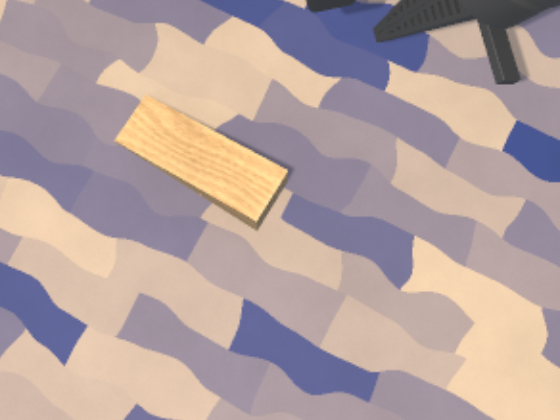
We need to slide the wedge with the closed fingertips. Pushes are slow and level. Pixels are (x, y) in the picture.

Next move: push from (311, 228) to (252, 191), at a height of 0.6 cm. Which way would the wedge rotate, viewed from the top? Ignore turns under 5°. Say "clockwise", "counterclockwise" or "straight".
straight
